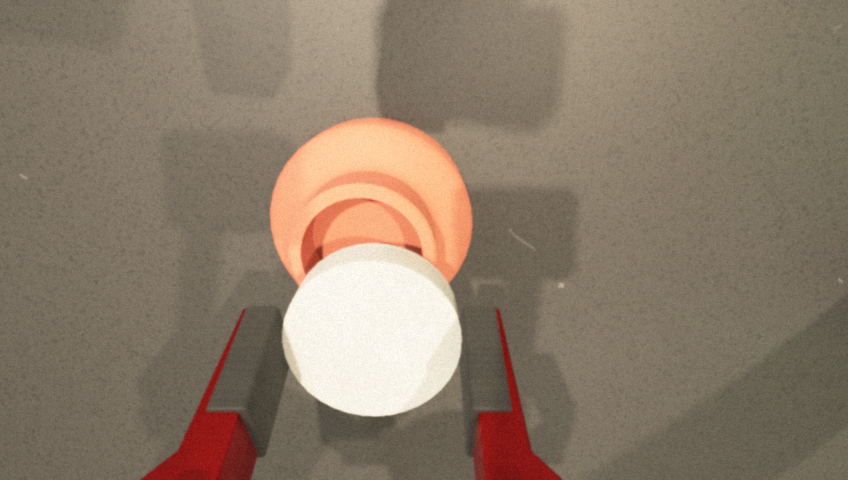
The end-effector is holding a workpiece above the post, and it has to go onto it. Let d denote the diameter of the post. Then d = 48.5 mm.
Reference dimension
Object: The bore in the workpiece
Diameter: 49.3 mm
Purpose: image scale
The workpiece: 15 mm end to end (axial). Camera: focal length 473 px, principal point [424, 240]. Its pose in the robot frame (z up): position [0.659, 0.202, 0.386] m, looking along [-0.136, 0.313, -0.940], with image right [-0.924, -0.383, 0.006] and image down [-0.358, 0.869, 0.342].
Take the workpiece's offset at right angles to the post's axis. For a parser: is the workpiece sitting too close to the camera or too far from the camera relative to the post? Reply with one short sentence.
It is too far from the camera.
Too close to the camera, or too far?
Too far.
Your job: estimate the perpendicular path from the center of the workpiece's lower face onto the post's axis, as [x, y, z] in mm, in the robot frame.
[11.9, -17.5, 0.0]
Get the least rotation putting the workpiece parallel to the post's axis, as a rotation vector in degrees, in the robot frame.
[0, 0, 0]
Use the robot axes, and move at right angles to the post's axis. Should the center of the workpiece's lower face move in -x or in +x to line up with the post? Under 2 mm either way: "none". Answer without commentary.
+x
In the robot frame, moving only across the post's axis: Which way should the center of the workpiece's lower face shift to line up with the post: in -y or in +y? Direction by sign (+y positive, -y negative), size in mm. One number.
-17.5
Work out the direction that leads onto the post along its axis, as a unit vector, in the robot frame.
[0.00, 0.00, -1.00]
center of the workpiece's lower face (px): [376, 319]
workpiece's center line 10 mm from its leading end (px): [373, 335]
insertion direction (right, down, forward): [-0.01, -0.34, 0.94]
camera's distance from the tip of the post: 15.5 cm
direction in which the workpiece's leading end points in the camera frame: [-0.01, -0.34, 0.94]
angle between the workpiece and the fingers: 19 degrees
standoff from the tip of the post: 4.0 mm
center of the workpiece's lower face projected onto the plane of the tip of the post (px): [377, 313]
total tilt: 0 degrees
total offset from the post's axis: 21.1 mm
